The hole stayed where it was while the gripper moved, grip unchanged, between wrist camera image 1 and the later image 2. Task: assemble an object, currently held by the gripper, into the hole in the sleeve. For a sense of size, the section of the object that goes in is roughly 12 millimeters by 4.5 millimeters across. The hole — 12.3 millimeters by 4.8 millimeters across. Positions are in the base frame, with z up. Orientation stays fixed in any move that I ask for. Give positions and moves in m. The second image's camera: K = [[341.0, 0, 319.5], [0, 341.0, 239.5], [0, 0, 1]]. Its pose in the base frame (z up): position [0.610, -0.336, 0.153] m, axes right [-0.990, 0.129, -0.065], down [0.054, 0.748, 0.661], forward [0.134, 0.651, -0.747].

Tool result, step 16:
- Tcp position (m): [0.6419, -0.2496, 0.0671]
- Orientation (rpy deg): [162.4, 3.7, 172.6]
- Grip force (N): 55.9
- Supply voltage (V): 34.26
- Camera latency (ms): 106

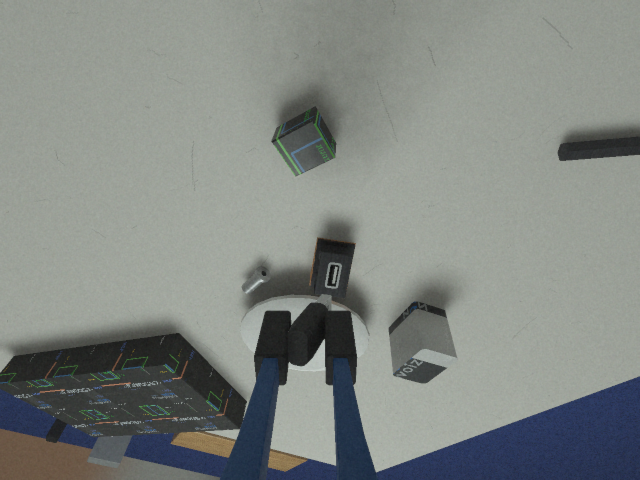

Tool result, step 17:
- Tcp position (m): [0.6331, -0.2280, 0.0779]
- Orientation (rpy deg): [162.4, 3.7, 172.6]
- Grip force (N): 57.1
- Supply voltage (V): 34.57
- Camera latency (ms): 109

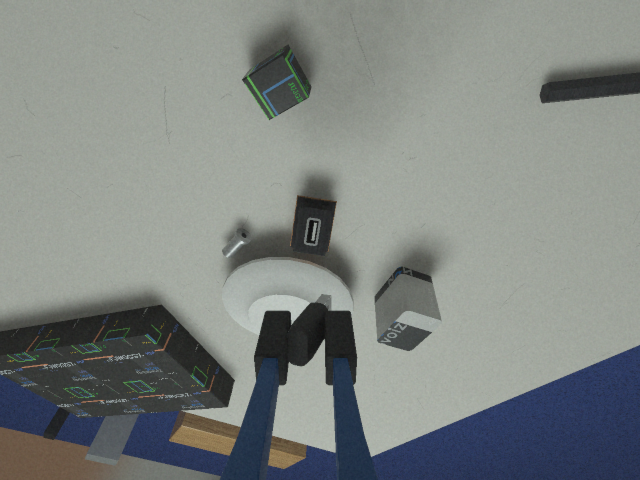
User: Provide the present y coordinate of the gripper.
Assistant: -0.2280
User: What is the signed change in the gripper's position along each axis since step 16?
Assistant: [-0.0088, 0.0216, 0.0108]
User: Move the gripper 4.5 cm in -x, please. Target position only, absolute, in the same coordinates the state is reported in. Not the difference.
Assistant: [0.5881, -0.2280, 0.0779]
